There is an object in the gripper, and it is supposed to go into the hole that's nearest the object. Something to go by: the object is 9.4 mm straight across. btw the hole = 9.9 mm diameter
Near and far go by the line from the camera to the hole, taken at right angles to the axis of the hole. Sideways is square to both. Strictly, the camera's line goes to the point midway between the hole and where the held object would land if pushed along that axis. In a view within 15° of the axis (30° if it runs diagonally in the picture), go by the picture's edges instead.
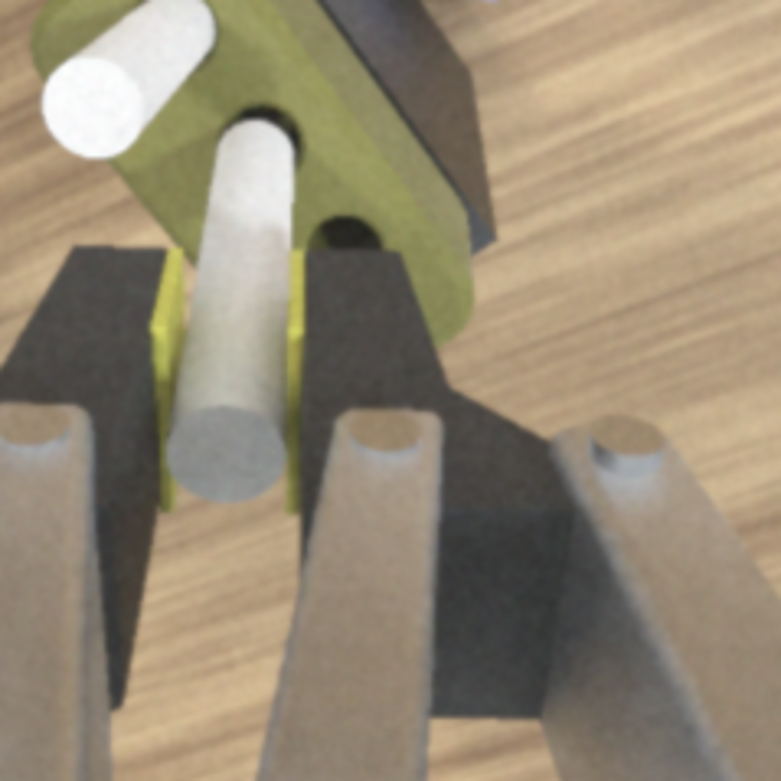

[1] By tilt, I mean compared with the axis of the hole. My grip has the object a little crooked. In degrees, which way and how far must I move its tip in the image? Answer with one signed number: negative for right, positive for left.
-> -7°
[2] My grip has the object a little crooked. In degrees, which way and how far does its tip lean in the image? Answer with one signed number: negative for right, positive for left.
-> 7°
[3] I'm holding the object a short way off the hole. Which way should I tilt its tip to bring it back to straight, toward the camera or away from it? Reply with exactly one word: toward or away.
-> away
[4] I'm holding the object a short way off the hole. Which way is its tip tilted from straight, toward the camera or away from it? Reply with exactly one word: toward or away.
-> toward
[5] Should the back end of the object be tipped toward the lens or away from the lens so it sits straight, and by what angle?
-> Toward the lens, 2°
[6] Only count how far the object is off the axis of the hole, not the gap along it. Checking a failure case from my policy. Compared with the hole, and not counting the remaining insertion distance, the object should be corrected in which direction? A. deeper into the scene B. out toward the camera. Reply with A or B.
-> B
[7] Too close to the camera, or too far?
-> Too far.
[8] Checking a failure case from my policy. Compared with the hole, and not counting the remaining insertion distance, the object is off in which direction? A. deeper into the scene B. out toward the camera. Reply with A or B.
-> A
